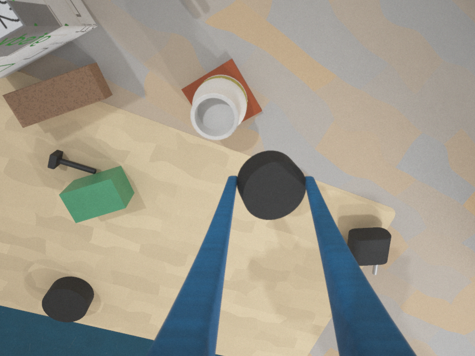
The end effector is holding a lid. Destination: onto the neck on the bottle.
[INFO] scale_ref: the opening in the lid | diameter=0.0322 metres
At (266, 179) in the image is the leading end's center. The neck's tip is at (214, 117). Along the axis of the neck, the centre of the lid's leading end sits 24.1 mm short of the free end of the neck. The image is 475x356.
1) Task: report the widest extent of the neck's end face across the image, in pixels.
47 px
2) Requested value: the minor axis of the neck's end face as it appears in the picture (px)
44 px
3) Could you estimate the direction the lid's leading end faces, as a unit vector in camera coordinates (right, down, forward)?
[-0.28, -0.41, 0.87]
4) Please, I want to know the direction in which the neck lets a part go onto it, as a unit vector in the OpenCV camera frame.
[0.01, -0.42, 0.91]
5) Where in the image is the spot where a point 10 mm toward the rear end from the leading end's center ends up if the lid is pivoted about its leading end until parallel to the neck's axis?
(267, 187)
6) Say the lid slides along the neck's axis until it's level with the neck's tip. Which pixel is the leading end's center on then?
(266, 162)
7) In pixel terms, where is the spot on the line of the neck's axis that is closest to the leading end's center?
(208, 130)
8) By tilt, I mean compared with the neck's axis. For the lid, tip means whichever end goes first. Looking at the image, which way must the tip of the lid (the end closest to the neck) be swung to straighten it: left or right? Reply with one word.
right
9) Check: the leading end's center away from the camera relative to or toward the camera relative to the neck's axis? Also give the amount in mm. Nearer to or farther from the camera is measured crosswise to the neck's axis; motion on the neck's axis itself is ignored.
away, 24.1 mm
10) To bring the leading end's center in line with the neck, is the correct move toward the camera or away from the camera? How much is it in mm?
toward, 24.1 mm
